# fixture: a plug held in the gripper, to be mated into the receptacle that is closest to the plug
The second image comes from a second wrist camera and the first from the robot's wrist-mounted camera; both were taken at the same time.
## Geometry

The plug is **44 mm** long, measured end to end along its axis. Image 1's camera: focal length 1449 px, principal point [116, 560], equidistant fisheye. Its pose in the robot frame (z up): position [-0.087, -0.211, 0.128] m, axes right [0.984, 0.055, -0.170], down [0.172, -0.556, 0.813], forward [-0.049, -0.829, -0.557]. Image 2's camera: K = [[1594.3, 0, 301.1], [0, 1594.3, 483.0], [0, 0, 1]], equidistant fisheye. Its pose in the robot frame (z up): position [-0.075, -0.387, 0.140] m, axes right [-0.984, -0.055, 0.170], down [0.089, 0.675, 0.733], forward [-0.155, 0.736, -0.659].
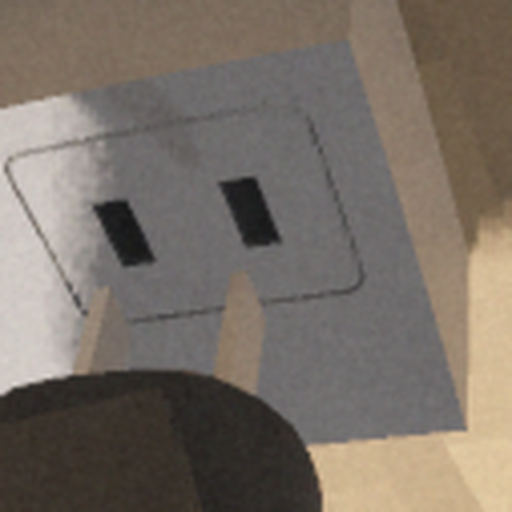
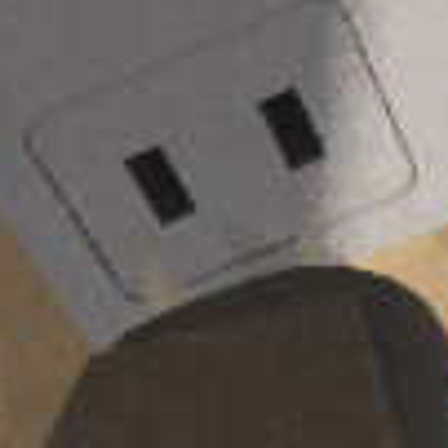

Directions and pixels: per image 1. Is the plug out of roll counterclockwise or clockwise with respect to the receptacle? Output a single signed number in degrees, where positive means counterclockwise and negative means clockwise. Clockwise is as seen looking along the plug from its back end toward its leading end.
-2
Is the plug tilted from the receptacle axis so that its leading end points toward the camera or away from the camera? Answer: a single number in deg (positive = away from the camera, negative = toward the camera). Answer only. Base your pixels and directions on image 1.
0
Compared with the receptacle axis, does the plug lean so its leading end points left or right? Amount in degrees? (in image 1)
0 degrees
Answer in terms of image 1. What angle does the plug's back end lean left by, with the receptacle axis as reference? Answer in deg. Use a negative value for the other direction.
0
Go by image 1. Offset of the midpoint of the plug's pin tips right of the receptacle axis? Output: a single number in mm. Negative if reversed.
0.9
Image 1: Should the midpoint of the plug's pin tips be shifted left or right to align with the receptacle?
Left
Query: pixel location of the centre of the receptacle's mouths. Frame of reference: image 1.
[186, 223]
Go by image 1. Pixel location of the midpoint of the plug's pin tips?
[180, 301]
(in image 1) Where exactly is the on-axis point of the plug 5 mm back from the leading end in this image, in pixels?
[172, 341]
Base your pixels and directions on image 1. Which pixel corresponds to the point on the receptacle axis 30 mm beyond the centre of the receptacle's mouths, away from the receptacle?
[135, 469]
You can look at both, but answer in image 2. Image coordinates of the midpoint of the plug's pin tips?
[233, 238]
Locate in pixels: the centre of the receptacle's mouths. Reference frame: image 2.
[226, 157]
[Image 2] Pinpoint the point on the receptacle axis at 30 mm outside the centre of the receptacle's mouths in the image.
[281, 394]
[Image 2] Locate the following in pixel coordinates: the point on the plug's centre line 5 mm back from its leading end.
[241, 276]
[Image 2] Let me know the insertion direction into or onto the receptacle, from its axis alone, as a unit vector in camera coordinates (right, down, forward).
[-0.17, -0.73, 0.66]
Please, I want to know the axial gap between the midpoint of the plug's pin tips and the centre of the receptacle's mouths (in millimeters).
10.8 mm
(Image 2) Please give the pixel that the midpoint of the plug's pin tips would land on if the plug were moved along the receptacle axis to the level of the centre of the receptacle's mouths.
[216, 162]
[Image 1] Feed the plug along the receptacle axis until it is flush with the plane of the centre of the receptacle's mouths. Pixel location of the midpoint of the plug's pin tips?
[196, 221]
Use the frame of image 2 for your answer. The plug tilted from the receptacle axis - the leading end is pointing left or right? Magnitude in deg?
0 degrees
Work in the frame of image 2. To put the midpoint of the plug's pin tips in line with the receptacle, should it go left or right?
Right
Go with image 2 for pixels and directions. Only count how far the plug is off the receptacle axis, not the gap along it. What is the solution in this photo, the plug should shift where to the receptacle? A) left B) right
B
